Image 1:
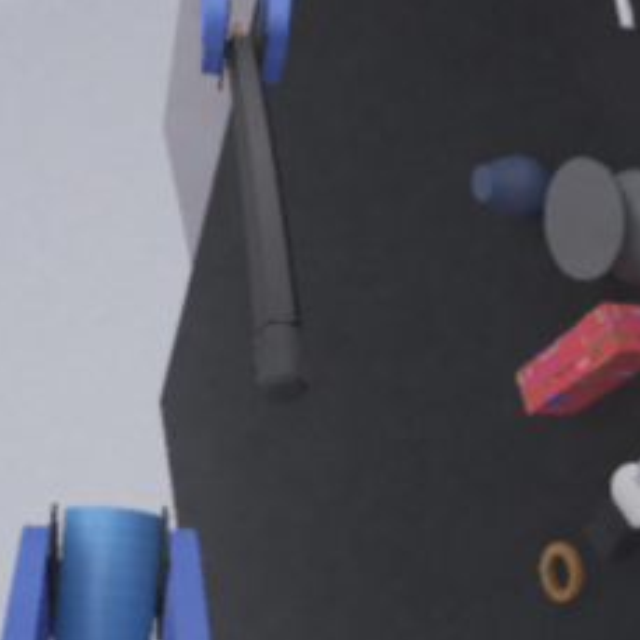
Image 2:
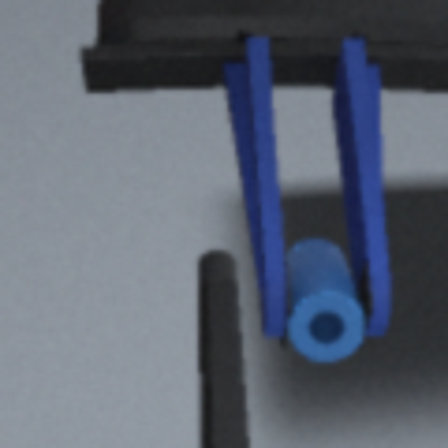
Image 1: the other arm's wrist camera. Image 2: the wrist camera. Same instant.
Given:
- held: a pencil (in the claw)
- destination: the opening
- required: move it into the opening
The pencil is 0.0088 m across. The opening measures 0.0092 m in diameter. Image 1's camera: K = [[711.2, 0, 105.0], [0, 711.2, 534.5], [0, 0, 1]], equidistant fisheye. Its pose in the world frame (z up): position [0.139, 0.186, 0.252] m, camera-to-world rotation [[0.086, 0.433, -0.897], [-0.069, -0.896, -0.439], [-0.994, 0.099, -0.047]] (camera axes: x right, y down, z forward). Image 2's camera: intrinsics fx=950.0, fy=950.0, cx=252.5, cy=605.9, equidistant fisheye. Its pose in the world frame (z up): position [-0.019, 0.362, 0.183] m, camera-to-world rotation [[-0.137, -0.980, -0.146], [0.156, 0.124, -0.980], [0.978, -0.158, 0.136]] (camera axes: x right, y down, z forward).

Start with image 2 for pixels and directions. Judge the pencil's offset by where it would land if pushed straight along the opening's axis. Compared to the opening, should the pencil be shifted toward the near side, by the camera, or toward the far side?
Toward the far side, 25.9 mm.
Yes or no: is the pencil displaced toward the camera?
Yes
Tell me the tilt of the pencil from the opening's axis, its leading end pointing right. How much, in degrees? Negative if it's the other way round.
-1
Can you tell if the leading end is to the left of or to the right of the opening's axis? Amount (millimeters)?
Left, 24.4 mm
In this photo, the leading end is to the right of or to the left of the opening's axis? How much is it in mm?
Left, 24.4 mm
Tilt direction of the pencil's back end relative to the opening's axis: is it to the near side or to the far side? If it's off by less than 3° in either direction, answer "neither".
Far side
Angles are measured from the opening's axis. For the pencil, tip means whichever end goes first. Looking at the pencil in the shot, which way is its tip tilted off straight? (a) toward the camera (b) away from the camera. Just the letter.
a
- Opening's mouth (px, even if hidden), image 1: [114, 512]
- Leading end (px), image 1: [284, 393]
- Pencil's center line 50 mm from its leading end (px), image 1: [262, 192]
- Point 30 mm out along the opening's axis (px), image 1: [127, 365]
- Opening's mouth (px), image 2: [326, 327]
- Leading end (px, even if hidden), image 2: [216, 263]
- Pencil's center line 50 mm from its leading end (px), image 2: [223, 412]
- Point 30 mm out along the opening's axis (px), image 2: [336, 376]
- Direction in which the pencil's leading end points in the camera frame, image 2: [-0.05, -0.81, 0.59]
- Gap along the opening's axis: 20.4 mm
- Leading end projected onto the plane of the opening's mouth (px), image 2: [219, 238]
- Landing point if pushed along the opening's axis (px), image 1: [277, 512]
